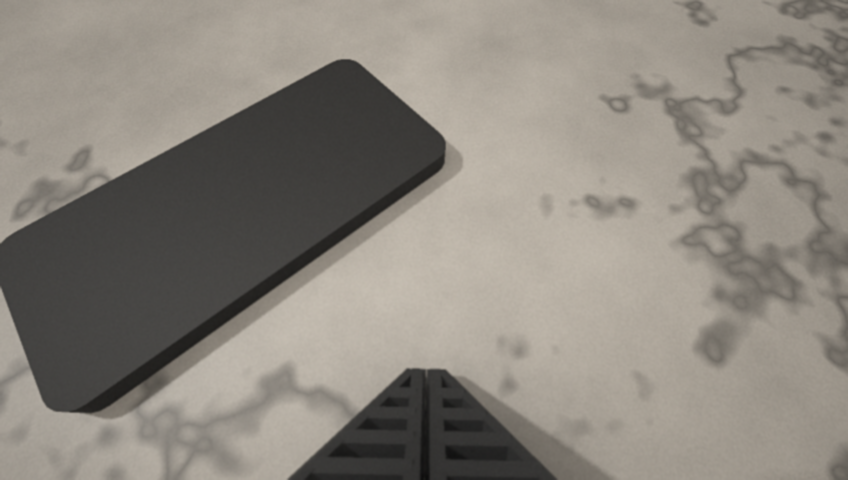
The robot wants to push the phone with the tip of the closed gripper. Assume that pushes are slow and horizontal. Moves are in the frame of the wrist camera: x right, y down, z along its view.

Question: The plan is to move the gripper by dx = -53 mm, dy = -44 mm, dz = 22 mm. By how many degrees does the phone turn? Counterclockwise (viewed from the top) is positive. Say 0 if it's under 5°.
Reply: 0
